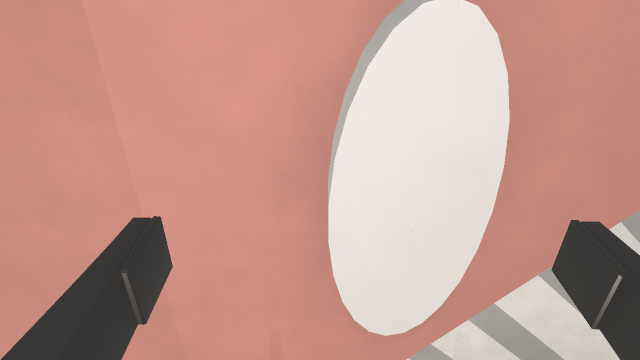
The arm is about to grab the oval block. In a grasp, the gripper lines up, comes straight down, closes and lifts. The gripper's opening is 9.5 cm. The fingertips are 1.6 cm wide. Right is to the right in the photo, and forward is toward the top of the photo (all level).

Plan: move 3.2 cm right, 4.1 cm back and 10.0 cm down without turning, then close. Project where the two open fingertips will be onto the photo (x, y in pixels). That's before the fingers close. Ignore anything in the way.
(311, 179) and (498, 181)

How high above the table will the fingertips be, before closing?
0.5 cm

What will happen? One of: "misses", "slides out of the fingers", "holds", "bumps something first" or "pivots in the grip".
holds
